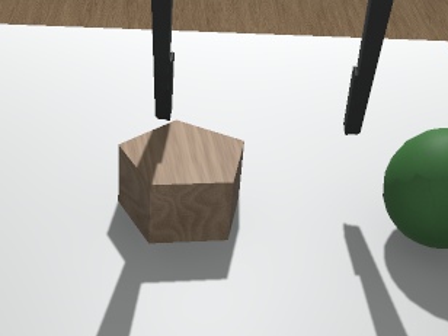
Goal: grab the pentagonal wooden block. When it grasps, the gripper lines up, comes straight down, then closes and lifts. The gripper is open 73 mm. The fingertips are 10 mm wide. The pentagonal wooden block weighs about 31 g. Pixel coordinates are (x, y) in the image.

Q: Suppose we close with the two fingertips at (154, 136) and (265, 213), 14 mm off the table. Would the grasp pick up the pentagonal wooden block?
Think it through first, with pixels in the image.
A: Way in: clear.
The fingers overlap it by 14 mm from their tips.
Width at the pads: 45 mm
Once gripped, the pads press on it about 20° from head-on.
Weight: about 31 g
Center of mass: (183, 182), 13 mm horizontally from the middle of where it's gripped
The pads can hold that.
Answer: Yes
